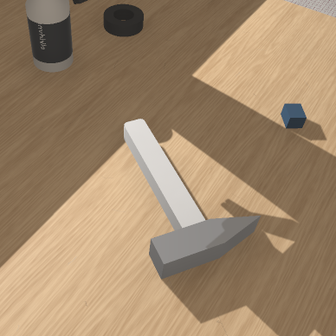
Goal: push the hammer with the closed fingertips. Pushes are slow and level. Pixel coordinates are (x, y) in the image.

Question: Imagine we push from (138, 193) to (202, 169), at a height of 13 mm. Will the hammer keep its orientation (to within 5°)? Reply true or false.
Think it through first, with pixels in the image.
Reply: In the image, it goes mostly right.
The center of mass is at (194, 237).
The push's line passes above the center of mass.
Pushing right, above the center of mass, turns it clockwise.
Answer: false
